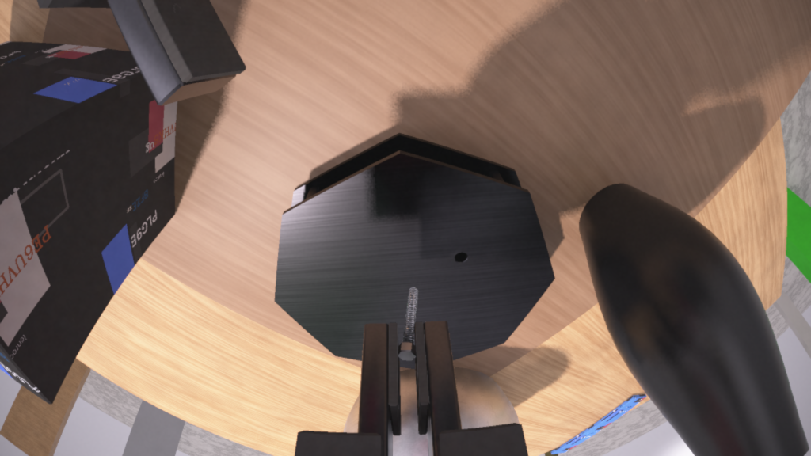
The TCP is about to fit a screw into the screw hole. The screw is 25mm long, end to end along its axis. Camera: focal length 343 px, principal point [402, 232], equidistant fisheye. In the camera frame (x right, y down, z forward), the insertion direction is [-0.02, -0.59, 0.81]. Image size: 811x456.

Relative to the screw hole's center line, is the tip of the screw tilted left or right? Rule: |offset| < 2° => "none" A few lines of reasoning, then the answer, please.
Tip at [413, 290]
20 mm back along its center line: [408, 341]
If it were straight, that would be at [417, 342]
The difference has a component of 8.3 px left
At about 3.67 px/mm, that's 8.3 / 3.67 = 2.3 mm
Its back end leans asin(2.3 / 20) = 7° that way, so its tip points right
Answer: Right
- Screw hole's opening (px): [461, 257]
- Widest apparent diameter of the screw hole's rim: 13 px
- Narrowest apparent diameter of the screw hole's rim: 10 px
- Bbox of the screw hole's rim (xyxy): [454, 252, 467, 262]
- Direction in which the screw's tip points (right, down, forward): [0.10, -0.56, 0.82]
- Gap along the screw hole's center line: 15.3 mm
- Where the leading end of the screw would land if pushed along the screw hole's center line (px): [411, 258]
